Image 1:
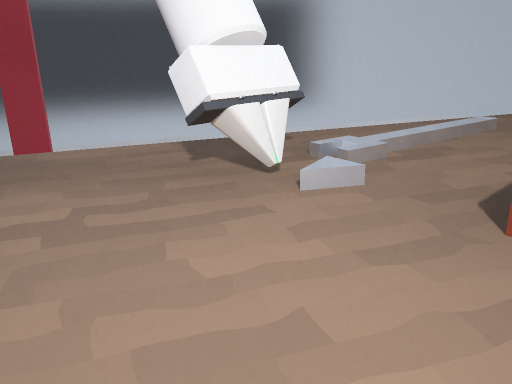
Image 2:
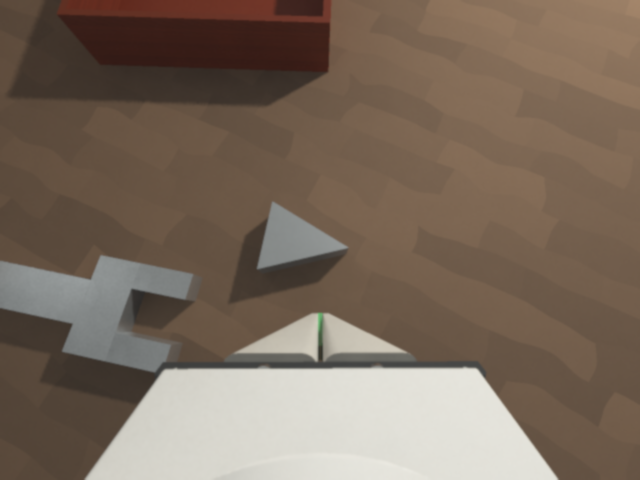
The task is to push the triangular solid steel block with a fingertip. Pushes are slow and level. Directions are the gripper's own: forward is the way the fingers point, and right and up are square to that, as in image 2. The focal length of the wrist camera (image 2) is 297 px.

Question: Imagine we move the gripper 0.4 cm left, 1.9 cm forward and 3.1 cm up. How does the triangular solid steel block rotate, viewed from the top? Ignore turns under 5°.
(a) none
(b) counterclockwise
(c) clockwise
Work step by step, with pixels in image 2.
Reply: The push goes from [320, 319] to [311, 244].
In image 2, it goes mostly up.
The center of mass is at [293, 242].
The push's line passes right of the center of mass.
Pushing up, right of the center of mass, turns it counterclockwise.
Answer: b
